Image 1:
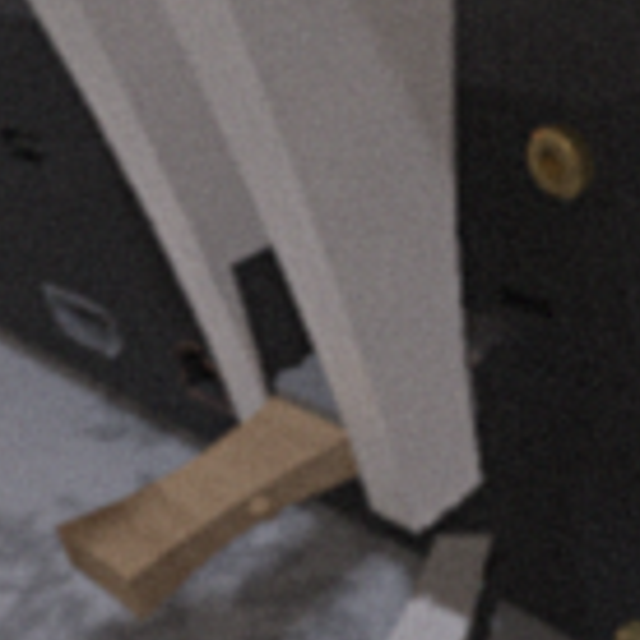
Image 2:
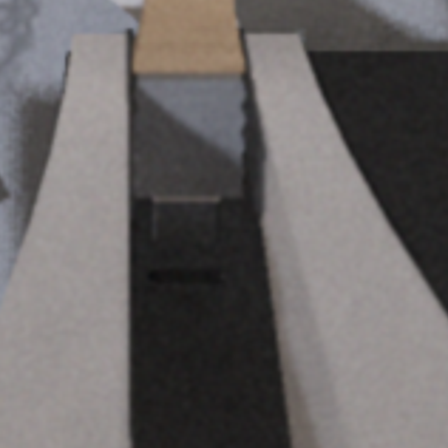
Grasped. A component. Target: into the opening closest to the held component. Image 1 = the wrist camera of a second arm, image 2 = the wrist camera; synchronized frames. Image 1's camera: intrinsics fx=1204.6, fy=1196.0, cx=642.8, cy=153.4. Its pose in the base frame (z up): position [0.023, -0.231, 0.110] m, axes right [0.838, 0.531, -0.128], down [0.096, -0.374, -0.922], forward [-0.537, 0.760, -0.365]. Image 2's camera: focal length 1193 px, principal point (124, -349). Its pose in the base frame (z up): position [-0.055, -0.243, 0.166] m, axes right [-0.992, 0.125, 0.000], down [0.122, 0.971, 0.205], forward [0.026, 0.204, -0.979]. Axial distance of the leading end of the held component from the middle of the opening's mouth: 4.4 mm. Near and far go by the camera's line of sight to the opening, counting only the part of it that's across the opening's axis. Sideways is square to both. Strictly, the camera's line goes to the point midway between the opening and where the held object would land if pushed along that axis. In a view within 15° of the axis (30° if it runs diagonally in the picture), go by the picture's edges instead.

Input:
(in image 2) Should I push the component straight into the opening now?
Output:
Yes. It's lined up and straight, so push it straight in.
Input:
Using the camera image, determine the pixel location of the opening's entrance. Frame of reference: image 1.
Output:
(524, 302)
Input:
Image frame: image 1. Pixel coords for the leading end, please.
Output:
(492, 322)
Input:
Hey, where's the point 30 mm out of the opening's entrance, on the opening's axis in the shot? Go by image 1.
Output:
(271, 461)
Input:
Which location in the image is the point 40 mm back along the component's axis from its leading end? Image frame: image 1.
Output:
(109, 563)
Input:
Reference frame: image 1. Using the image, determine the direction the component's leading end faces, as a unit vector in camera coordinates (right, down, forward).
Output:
[0.63, -0.36, 0.69]
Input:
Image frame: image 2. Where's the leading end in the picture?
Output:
(185, 239)
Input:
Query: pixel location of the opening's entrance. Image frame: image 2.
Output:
(185, 275)
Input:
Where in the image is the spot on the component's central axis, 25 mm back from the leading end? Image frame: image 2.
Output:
(188, 26)
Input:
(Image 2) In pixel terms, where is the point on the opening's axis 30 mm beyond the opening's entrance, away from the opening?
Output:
(188, 20)
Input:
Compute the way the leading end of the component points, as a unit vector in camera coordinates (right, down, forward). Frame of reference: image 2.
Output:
[0.00, 0.98, 0.21]
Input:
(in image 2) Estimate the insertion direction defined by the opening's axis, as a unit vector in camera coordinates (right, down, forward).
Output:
[0.00, 0.98, 0.21]
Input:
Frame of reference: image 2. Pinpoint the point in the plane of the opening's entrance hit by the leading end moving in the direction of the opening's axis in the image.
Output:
(185, 275)
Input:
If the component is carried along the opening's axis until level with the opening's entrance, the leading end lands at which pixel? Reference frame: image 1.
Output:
(524, 302)
